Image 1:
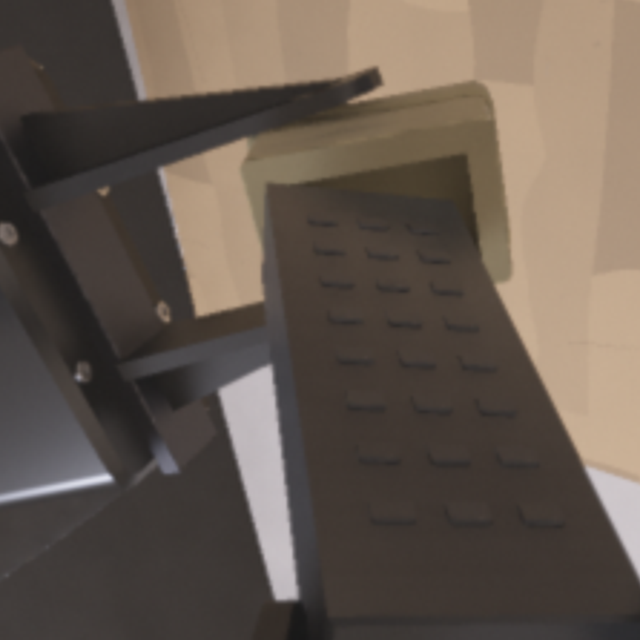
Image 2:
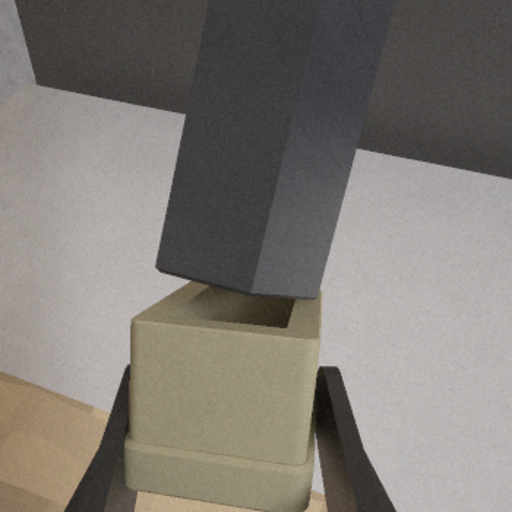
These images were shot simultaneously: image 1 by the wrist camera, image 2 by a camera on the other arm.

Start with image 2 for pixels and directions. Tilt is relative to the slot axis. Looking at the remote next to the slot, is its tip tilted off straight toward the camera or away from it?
Its tip is tilted off toward the camera.
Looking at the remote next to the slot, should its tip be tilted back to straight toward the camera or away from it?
Its tip should be tilted back away from the camera.
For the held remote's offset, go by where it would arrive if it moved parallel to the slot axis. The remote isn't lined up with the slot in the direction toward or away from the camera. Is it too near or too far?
Too near
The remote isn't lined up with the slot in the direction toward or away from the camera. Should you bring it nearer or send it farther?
Farther
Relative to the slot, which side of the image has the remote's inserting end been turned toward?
Left
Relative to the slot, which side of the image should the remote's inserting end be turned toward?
Right
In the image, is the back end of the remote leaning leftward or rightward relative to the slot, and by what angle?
Rightward, 9°
